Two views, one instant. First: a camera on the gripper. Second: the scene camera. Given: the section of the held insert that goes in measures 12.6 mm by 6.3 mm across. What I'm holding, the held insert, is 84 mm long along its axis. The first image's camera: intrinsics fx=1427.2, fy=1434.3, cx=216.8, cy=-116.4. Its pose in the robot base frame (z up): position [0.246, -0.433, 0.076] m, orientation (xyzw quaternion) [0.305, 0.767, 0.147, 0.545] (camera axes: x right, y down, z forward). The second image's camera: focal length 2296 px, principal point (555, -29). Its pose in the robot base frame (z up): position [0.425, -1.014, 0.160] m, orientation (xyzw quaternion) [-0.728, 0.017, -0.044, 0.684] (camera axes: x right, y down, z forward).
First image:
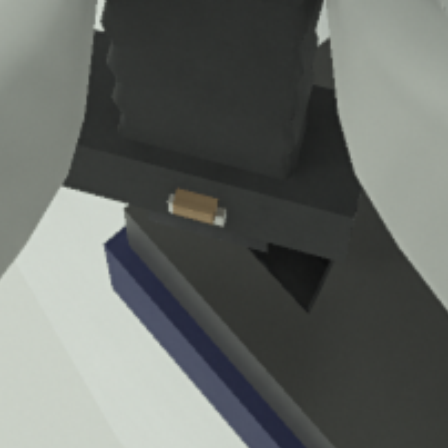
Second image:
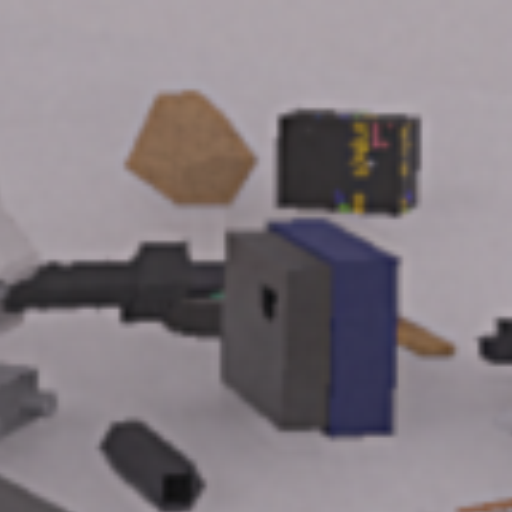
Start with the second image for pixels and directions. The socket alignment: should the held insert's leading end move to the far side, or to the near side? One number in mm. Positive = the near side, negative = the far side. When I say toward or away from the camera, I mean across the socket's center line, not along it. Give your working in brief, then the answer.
The second image: tip at (220, 280), socket at (268, 303)
The first image: tip at (215, 209), socket at (287, 235)
Let g be the gap along the axis, d the offset away from the second image's camera, and s the offset downward in the second image
s ≈ -6.5 mm
In the second image it looks 12.1 mm out along the axis: 0.96 g + 0.29 d = 12.1
In the first image it looks -7.7 mm across the axis (right is positive): 0.88 d + 0.47 s = -7.7
Solving: g = 14.2 mm, d = -5.3 mm
So: -5.3

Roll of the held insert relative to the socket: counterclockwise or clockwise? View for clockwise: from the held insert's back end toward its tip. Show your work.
Across its tip, its midline runs from (218, 269) to (221, 291)
Matched to the socket, that would run from (220, 269) to (219, 291)
So it's rolled about 33° counterclockwise
So: counterclockwise
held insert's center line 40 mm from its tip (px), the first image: (212, 34)
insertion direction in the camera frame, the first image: [0.00, 0.54, 0.84]
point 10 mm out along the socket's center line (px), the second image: (231, 305)
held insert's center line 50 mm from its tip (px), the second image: (25, 287)
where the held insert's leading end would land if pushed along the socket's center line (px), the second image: (273, 278)
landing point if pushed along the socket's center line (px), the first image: (215, 254)
